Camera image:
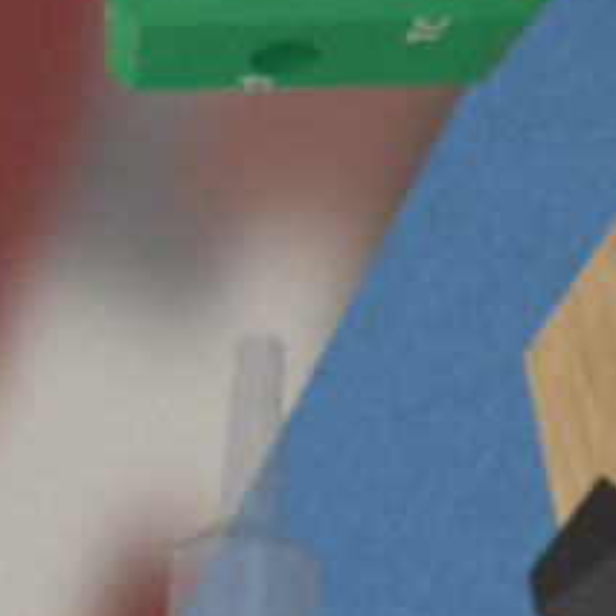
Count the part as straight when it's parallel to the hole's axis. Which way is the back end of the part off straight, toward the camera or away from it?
Toward the camera, by 8°.
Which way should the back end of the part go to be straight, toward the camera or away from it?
Away from the camera, by 8°.
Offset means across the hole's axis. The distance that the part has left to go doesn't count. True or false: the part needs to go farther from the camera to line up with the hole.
False
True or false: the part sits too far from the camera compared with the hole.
True
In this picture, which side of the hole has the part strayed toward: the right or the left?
It has strayed toward the left.
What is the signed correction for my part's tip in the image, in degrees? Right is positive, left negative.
-6°
